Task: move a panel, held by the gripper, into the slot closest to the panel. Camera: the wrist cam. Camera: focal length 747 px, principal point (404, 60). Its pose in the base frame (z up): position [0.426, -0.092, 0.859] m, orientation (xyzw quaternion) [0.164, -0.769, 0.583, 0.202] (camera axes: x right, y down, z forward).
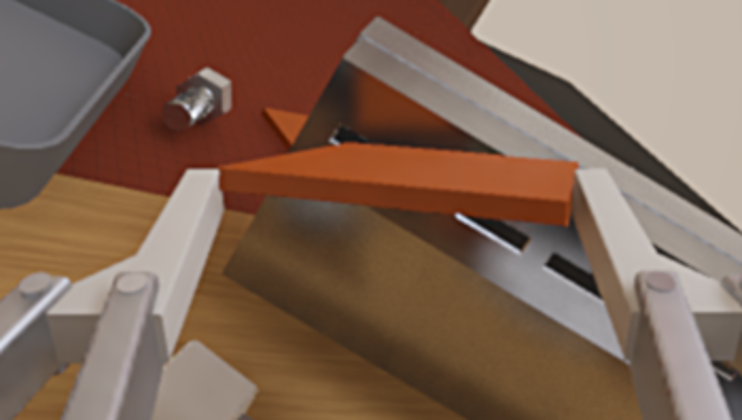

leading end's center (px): (458, 159)
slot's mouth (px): (430, 189)
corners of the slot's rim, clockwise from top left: (340, 125), (530, 238), (520, 252), (331, 140)
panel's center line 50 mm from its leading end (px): (420, 177)
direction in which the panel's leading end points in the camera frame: [0.25, 0.05, 0.97]
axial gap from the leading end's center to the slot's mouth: 1.36 cm
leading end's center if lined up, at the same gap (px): (427, 206)
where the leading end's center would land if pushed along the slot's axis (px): (460, 145)
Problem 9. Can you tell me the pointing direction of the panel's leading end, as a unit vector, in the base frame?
[-0.35, -0.92, -0.14]
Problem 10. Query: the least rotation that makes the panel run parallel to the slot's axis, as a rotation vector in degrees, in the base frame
[-8, 1, 15]
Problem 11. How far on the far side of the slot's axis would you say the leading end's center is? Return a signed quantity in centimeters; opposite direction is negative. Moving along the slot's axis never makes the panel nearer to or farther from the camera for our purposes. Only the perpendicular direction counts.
-1.64
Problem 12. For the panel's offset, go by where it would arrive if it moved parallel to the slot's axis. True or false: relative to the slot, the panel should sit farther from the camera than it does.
True
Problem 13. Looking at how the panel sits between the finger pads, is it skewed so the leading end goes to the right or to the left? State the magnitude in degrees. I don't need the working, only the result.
right, 15°
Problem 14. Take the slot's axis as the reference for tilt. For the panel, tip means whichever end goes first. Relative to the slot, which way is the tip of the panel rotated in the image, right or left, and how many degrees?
Right, 10 degrees
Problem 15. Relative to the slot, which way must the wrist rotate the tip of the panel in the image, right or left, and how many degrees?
Left, 10 degrees
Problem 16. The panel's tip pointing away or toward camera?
away
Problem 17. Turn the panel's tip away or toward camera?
toward
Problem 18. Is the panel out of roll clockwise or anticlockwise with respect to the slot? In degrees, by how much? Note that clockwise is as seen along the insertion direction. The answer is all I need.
anticlockwise, 30°
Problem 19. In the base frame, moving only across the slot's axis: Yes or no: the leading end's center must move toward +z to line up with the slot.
no
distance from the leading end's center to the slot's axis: 1.78 cm
